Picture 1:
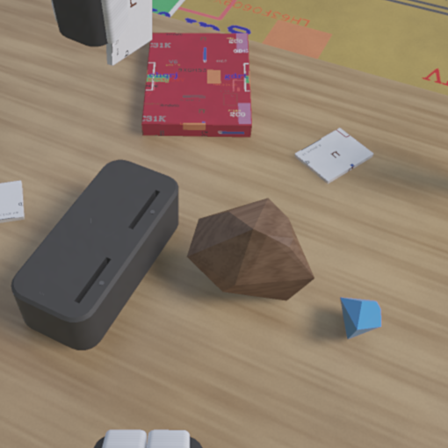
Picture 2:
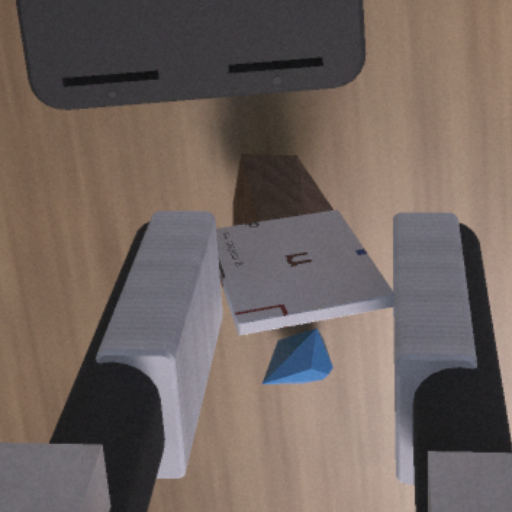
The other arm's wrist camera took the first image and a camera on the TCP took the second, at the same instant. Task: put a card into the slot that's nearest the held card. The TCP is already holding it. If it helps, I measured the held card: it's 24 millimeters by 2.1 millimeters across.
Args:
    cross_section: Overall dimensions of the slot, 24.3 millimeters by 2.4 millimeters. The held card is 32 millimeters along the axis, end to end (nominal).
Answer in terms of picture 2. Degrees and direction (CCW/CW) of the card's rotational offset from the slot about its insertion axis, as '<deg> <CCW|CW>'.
2 CW

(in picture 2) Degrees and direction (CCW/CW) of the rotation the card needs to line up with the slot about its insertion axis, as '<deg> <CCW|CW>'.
2 CCW

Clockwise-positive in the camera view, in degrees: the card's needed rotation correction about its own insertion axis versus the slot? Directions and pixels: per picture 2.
-2°

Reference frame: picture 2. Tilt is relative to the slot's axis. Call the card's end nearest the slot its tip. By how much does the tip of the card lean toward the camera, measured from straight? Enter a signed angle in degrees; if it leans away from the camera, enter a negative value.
-5°

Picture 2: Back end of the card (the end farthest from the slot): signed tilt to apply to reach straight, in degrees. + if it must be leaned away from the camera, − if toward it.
5°

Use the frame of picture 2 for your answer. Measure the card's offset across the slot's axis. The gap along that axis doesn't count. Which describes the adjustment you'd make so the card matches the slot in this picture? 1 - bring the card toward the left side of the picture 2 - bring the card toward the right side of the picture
2

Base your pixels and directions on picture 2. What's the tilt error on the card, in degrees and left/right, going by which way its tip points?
11° left

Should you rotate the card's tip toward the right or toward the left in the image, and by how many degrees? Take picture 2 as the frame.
Toward the right, 11°
